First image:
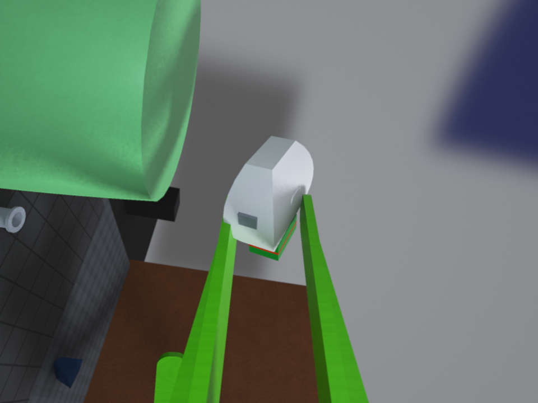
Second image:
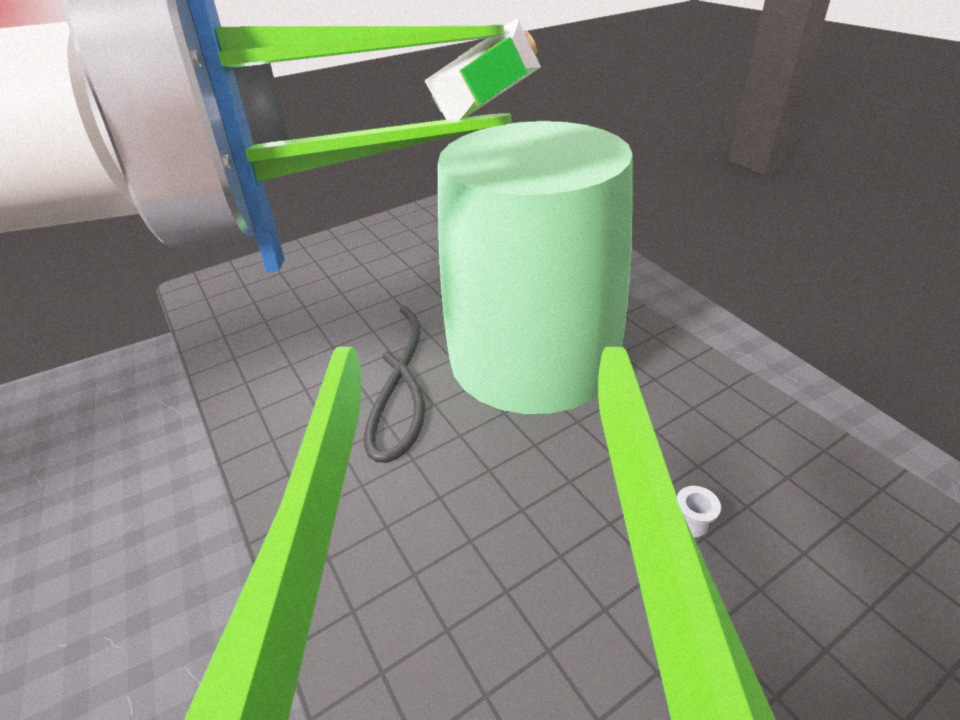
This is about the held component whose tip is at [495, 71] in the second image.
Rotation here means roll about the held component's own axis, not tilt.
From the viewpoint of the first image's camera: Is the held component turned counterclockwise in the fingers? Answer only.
no
